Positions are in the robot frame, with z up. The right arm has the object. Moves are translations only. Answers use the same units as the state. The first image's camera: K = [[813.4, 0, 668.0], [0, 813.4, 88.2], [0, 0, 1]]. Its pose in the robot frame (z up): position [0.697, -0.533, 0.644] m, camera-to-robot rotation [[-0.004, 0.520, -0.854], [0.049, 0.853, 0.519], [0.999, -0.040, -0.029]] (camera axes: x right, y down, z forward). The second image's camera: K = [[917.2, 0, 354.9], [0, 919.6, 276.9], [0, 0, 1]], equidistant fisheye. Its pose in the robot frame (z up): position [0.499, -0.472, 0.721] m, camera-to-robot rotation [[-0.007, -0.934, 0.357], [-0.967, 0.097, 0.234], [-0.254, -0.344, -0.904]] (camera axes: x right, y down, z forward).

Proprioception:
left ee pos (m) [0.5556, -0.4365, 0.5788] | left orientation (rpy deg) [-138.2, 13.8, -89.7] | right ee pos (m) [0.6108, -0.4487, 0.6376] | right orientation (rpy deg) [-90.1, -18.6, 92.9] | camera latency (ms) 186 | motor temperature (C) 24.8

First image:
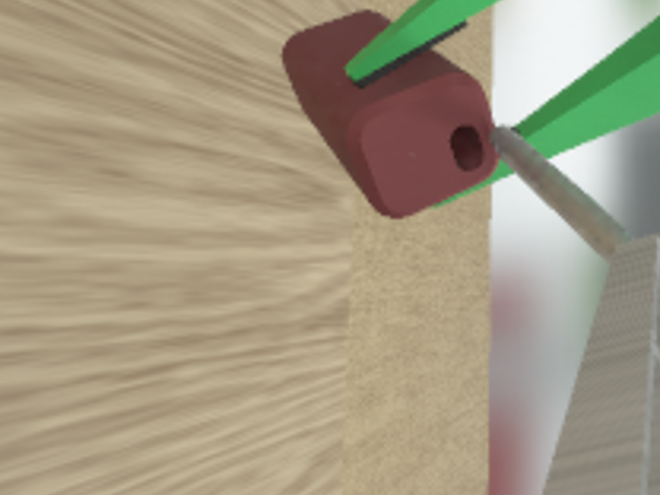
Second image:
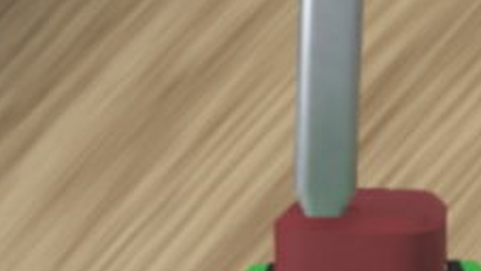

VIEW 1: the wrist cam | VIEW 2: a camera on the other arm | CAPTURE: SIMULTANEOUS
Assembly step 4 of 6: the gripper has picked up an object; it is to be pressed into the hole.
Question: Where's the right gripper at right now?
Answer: [0.6108, -0.4487, 0.6376]

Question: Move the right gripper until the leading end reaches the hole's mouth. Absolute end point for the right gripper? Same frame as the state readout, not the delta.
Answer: [0.6147, -0.4492, 0.6315]
